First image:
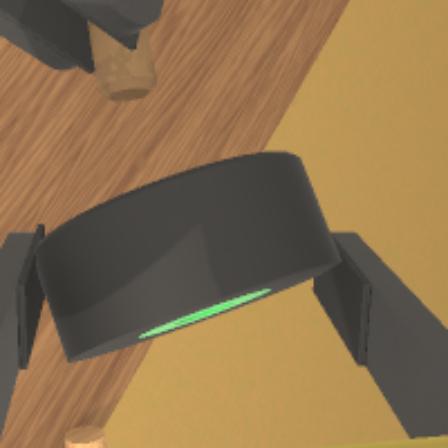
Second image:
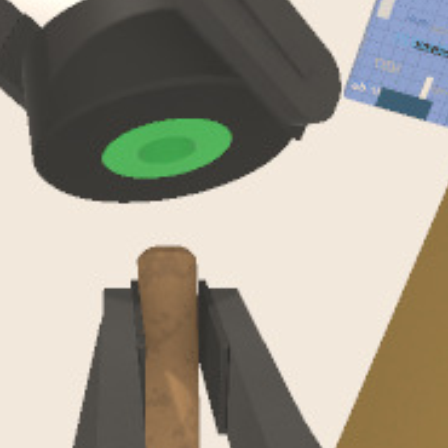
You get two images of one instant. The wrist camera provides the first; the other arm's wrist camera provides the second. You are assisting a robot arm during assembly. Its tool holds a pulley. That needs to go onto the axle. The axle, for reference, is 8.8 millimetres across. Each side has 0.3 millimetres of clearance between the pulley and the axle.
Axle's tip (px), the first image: [129, 95]
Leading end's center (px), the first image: [166, 207]
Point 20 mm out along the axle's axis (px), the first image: [150, 227]
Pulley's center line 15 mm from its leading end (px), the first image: [200, 302]
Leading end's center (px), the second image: [167, 150]
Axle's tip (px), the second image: [166, 250]
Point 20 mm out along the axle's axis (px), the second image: [165, 122]
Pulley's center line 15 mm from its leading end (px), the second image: [152, 66]
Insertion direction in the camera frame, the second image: [0.00, 0.98, -0.19]
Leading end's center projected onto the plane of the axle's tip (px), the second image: [168, 256]
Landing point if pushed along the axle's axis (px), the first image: [148, 98]

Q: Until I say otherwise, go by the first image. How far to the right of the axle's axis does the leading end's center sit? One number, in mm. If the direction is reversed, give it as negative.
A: +2.7

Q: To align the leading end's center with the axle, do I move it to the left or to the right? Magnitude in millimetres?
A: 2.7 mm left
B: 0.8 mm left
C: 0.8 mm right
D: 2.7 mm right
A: A

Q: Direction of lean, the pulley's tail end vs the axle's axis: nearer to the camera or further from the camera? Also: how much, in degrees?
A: Nearer, 1°

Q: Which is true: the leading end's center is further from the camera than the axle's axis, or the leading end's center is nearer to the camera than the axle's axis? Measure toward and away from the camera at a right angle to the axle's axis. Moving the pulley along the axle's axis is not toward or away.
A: Further

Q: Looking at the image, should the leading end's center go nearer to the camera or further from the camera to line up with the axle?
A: Nearer

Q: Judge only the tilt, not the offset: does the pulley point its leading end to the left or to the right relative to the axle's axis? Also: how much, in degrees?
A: Left, 10°

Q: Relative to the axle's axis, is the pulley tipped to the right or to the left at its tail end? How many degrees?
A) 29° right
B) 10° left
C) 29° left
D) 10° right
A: D

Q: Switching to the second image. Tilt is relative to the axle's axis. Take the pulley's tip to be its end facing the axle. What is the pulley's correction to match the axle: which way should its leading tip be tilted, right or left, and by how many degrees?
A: Left, 8 degrees

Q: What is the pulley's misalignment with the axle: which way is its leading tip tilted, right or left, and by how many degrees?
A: Right, 8 degrees

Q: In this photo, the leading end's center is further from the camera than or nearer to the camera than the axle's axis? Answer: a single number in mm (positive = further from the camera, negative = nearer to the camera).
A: +4.2

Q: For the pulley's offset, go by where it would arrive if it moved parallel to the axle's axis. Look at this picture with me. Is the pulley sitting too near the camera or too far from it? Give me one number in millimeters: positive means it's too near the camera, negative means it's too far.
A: -4.2 mm
